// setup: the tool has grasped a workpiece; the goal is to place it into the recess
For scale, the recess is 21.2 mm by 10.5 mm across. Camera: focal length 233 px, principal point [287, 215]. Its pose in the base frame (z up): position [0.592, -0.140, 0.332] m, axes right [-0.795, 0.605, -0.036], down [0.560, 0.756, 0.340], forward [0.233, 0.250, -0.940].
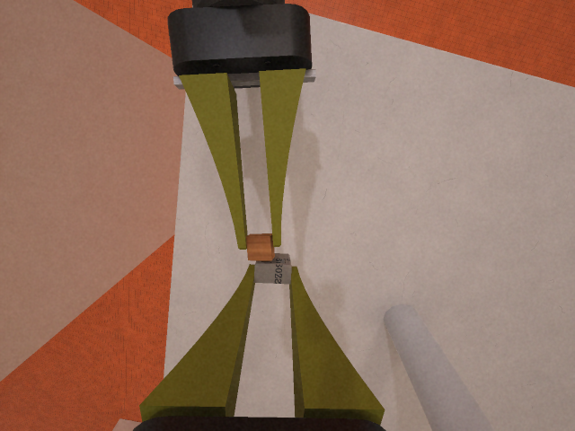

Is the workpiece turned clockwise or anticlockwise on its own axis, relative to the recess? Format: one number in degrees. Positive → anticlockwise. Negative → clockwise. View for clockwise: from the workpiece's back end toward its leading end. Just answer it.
-14

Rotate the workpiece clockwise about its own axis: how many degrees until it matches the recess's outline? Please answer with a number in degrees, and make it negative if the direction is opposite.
-14

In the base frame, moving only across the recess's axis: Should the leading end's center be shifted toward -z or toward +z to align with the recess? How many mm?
Can't tell exactly from this view: somewhere between 12 mm -z and 1 mm -z. A closer look or another angle would help.

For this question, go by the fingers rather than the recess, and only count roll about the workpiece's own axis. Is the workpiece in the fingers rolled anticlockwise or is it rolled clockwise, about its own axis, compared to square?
Clockwise

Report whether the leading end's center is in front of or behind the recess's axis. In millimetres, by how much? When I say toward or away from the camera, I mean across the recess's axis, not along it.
Unclear from this view: somewhere between 10 mm in front and 1 mm behind. A closer look or another angle would help.

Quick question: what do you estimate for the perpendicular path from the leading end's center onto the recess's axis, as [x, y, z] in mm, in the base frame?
[-5.7, 7.1, -7.6]

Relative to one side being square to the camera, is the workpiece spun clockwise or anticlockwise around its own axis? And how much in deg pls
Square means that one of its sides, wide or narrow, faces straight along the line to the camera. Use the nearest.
Clockwise, 19°

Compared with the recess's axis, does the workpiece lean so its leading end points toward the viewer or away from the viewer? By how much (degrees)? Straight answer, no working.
0°

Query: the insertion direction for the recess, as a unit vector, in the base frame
[0.63, 0.74, 0.22]

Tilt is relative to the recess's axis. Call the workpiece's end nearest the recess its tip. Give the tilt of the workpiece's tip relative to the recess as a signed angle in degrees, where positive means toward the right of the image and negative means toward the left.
+8°

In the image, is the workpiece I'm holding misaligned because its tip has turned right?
Yes
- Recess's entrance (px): [273, 260]
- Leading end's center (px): [261, 258]
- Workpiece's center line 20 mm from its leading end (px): [259, 235]
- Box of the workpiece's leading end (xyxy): [248, 257, 274, 260]
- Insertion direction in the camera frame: [-0.06, 0.99, 0.12]
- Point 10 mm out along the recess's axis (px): [273, 249]
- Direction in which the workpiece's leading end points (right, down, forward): [0.07, 0.99, 0.14]
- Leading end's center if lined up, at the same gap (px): [273, 256]
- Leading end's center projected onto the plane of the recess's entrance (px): [261, 263]
